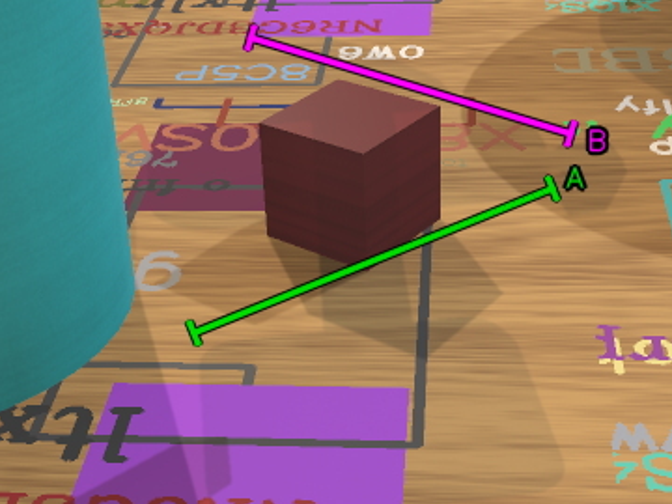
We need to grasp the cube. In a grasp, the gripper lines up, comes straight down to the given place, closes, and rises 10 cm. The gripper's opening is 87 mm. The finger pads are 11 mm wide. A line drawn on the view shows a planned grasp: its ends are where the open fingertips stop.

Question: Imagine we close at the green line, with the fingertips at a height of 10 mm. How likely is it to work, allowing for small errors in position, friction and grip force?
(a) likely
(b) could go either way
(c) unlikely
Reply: c
